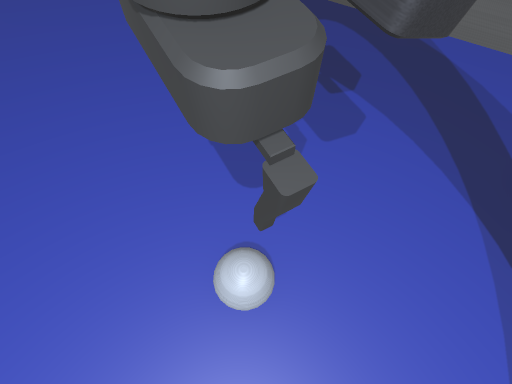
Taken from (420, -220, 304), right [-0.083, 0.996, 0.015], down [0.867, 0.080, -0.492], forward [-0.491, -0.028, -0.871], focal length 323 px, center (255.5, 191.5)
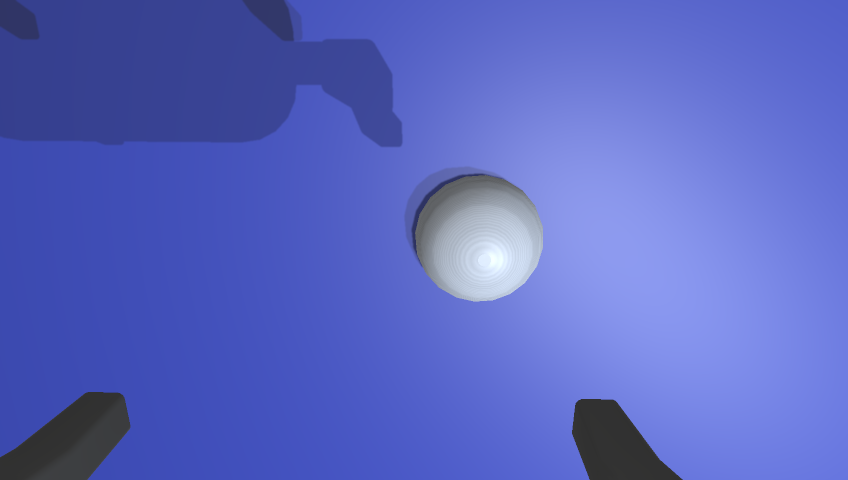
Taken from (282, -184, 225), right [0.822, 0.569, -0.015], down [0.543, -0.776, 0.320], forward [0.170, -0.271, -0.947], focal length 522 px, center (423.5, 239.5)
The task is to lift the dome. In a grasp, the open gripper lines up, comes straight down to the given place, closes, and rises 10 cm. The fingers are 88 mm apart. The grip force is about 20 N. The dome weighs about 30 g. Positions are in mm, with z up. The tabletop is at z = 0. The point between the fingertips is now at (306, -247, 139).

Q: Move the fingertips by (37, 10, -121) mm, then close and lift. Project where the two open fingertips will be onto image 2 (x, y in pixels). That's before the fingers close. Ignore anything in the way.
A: (375, 258) and (584, 260)

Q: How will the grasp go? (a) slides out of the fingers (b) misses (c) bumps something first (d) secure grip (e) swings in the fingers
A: a
